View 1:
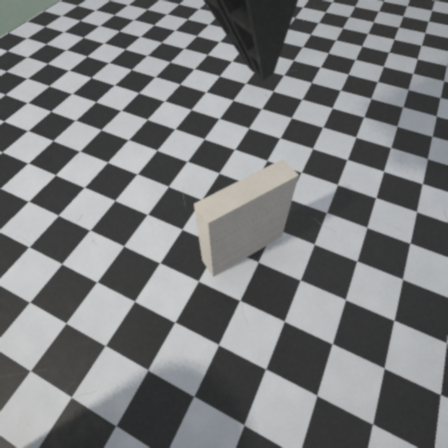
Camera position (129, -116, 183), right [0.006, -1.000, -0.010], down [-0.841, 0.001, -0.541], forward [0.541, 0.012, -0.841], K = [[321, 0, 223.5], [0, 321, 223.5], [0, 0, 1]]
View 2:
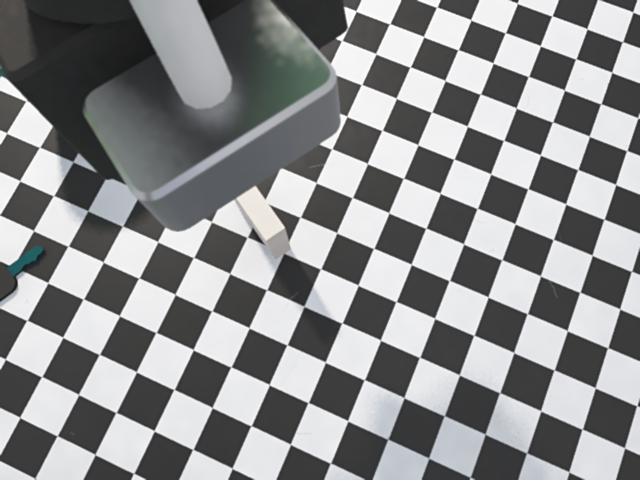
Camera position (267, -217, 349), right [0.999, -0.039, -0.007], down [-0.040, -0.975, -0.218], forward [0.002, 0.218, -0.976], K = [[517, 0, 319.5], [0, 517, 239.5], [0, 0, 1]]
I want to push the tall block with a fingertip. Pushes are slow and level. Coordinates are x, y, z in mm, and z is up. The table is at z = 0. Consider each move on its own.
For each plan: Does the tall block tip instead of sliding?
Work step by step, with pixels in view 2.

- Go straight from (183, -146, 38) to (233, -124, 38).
Center of mass: (256, 211)
Path: (182, 243) to (262, 205)
The push is 38 mm up, and the edge of the base is 7 mm past the center of mass.
Tipping takes table friction over about 0.2, and most tables have more.
Answer: Yes.

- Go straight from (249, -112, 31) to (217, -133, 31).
Center of mass: (256, 211)
Path: (288, 190) to (239, 223)
The push is 31 mm up, and the edge of the base is 7 mm past the center of mass.
Tipping takes table friction over about 0.2, and most tables have more.
Answer: Yes.
